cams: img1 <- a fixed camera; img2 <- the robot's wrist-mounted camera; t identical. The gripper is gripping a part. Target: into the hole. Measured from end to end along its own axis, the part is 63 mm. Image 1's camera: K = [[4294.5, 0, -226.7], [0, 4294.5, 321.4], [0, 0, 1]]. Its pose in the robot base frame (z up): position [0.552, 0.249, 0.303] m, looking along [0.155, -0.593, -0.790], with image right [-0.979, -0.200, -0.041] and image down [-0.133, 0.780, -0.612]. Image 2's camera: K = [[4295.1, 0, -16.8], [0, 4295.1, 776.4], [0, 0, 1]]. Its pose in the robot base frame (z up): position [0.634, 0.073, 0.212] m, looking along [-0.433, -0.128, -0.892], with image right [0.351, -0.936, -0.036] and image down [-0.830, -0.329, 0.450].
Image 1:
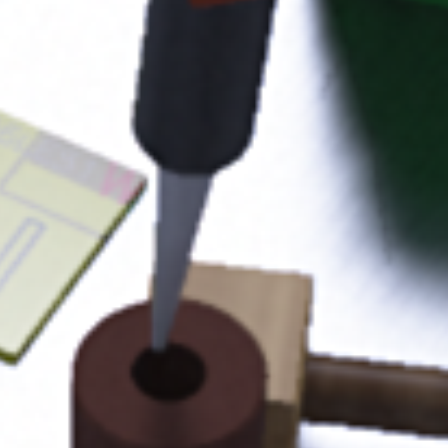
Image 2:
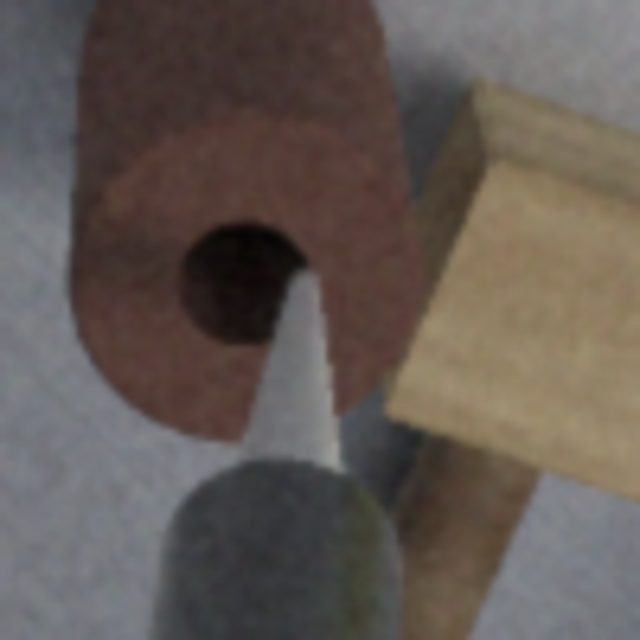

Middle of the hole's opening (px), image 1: (168, 372)
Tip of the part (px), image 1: (159, 344)
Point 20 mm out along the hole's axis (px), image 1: (177, 211)
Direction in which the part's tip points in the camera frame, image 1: [-0.01, 0.57, 0.82]
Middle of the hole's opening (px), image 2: (244, 283)
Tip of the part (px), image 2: (304, 281)
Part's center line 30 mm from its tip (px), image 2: (278, 585)
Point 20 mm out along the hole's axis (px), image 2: (253, 456)
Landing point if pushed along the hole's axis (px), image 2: (304, 280)
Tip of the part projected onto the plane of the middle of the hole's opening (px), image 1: (159, 345)

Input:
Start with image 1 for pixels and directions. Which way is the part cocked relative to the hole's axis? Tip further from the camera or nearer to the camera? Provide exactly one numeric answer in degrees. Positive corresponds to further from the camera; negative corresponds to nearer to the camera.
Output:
+3

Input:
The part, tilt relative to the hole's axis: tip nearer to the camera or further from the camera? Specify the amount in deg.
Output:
Further, 3°

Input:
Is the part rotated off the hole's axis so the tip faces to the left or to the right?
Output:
Left

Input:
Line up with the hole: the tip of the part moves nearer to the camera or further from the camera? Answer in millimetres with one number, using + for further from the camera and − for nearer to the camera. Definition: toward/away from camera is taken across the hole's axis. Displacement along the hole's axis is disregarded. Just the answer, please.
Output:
-3

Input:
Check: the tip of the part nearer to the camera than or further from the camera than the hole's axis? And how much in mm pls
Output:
Further, 3 mm

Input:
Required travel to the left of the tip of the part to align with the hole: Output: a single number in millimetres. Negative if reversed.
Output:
-1

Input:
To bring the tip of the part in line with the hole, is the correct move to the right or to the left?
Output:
Right
